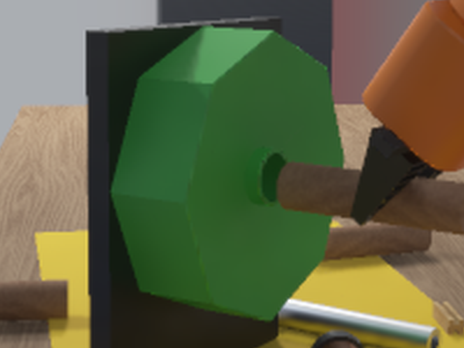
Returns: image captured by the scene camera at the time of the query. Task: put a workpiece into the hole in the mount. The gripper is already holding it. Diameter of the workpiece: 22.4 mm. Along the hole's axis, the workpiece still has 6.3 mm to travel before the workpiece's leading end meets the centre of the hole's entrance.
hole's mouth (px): [274, 177]
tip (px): [290, 185]
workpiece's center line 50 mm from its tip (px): [384, 198]
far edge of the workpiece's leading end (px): [302, 187]
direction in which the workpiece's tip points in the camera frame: [-0.85, -0.10, 0.52]
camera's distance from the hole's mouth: 60.2 cm
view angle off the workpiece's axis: 58 degrees
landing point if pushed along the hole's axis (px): [278, 184]
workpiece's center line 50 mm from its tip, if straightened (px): [385, 197]

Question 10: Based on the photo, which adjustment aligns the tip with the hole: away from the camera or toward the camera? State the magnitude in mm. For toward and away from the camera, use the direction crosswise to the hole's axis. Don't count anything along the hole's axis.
toward, 4.4 mm

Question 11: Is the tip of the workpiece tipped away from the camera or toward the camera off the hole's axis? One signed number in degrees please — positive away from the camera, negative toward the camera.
+1
